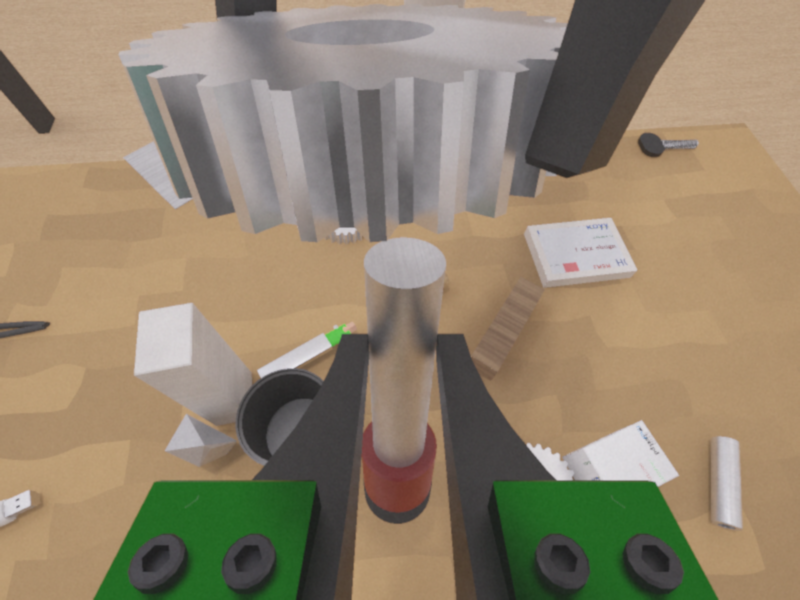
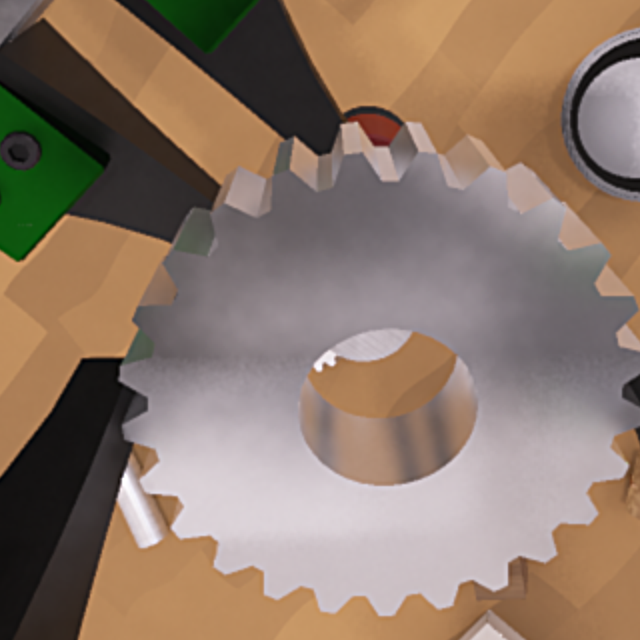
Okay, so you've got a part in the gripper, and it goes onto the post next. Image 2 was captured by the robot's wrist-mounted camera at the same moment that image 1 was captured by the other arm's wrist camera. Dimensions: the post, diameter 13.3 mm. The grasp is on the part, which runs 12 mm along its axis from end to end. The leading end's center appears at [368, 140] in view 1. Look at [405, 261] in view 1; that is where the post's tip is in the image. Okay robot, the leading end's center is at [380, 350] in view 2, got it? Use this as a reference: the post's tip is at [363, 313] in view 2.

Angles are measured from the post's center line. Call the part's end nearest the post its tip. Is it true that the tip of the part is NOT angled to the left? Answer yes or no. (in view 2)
no
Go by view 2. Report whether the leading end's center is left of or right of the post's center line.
Right
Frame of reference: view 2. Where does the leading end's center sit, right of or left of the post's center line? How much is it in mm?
1.9 mm right
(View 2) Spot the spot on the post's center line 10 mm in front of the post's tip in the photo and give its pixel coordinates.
[362, 349]
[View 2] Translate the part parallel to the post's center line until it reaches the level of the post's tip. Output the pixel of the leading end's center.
[379, 274]
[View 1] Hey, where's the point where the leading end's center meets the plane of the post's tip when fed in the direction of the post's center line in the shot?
[372, 270]
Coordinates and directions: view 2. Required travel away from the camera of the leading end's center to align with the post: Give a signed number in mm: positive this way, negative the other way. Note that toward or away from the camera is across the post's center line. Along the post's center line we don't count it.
5.3
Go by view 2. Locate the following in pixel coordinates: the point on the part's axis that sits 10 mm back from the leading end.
[387, 401]
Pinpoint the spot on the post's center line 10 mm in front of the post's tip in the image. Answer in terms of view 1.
[406, 206]
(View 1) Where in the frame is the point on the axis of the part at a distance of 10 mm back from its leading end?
[361, 47]
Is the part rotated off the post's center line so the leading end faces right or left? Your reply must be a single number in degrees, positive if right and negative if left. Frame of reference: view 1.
2
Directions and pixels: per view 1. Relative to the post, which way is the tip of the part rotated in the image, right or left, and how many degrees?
Right, 2 degrees
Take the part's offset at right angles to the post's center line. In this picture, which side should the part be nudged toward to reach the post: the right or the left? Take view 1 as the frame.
It should be nudged toward the right.
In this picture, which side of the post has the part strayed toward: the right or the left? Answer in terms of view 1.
It has strayed toward the left.
